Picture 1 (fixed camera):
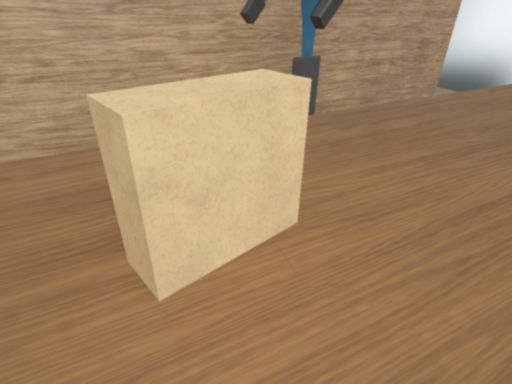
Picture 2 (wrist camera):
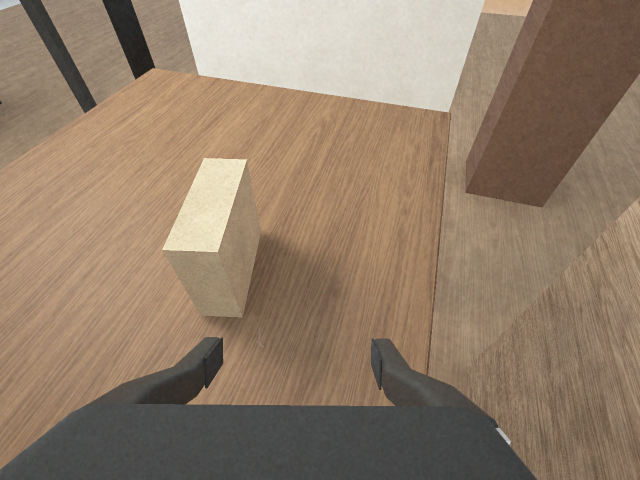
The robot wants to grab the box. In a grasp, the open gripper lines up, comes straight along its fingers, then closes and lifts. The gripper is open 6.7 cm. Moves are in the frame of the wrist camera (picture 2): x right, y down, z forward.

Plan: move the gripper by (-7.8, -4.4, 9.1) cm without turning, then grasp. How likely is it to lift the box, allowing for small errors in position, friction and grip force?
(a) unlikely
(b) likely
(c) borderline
b
